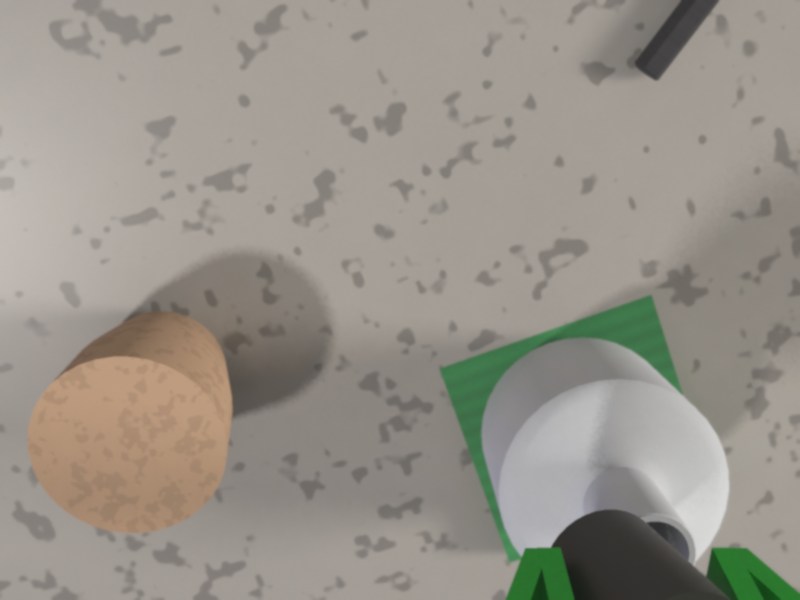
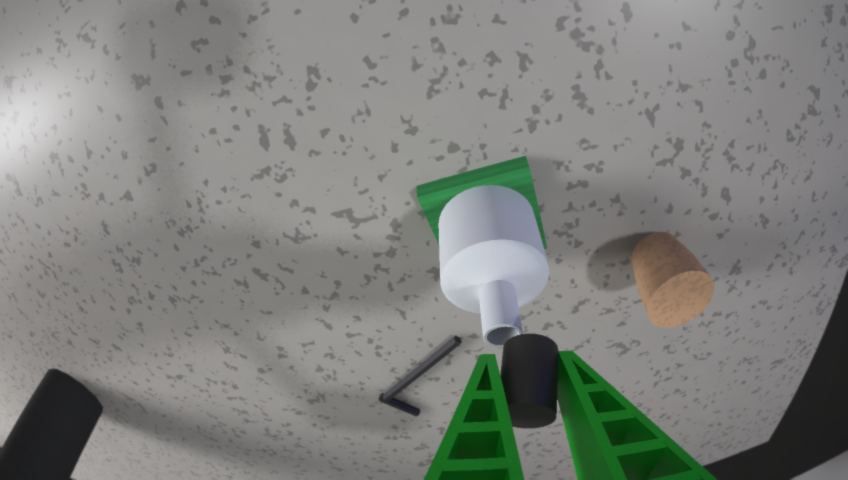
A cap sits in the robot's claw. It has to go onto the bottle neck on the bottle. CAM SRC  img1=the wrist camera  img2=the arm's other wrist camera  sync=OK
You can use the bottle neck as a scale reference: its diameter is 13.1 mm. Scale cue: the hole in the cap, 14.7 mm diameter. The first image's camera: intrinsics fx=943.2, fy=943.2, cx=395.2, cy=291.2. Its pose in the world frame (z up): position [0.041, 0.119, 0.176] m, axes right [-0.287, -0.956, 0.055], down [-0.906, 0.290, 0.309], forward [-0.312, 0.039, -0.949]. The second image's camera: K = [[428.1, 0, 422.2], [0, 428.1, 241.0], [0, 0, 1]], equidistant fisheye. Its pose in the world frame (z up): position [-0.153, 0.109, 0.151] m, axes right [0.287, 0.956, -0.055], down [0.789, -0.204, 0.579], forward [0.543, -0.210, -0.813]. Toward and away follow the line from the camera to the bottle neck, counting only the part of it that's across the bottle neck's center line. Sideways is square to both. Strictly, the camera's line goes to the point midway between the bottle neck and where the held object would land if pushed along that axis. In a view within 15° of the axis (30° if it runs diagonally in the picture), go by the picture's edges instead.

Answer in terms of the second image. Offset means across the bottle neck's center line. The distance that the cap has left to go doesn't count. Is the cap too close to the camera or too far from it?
Too far
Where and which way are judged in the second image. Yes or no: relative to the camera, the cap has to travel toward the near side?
Yes
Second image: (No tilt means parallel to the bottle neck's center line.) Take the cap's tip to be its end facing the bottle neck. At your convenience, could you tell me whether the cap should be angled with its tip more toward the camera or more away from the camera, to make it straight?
Toward
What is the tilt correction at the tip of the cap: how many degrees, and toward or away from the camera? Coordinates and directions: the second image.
3° toward the camera
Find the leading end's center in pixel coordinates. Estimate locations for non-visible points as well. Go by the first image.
[602, 568]
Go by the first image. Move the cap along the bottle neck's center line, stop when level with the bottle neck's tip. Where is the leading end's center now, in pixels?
[594, 552]
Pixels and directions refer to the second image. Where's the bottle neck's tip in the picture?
[503, 336]
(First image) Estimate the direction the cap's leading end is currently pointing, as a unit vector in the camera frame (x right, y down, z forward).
[-0.20, -0.18, 0.96]
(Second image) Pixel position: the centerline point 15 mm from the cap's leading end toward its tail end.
[528, 389]
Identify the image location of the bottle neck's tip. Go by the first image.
[653, 555]
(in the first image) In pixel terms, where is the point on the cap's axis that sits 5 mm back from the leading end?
[617, 584]
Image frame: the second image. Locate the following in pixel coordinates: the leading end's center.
[530, 349]
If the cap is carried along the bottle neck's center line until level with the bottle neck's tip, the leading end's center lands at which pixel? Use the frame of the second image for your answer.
[528, 336]
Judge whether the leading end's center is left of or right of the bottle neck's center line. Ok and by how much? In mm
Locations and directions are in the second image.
8.2 mm right
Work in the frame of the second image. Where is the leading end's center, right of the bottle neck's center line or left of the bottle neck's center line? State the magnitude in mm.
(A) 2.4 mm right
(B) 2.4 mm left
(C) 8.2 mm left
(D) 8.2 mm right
D
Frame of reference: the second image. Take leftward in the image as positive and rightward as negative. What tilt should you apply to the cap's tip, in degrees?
11°
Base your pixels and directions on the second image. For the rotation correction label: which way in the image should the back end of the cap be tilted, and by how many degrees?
Right, 11°
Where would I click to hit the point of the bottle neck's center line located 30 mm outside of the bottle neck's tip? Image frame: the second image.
[513, 421]
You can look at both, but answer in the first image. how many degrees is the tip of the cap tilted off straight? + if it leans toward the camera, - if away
+5°
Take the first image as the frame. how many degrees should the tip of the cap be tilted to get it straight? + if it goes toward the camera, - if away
-5°
